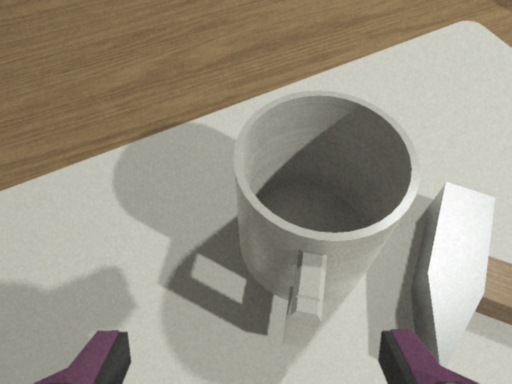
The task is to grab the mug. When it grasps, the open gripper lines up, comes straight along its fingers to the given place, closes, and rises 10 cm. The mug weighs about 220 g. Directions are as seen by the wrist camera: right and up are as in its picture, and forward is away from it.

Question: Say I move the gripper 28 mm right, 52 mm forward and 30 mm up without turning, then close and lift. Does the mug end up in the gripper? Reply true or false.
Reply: false

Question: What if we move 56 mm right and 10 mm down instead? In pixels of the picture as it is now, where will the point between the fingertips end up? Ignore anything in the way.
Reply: (464, 382)

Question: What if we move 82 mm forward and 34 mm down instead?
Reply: (255, 349)
